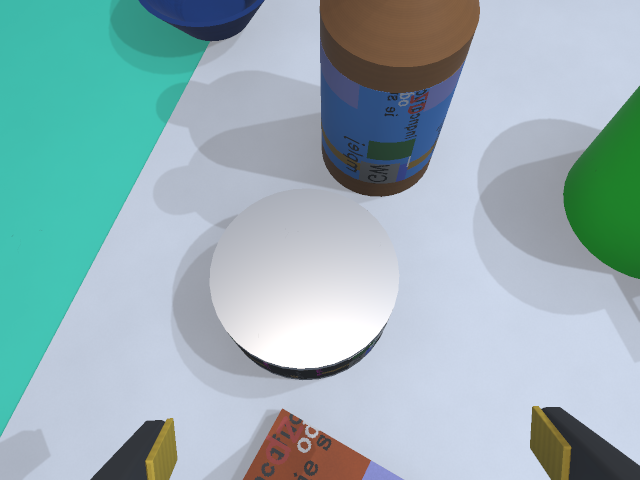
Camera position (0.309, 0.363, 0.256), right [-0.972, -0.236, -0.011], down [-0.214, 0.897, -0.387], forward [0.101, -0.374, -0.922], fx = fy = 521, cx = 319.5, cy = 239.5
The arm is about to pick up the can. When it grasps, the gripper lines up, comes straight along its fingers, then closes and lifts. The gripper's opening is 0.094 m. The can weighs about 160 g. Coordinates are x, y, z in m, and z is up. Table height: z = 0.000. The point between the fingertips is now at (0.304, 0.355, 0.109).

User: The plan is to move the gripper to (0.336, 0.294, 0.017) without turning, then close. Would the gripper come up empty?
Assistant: No
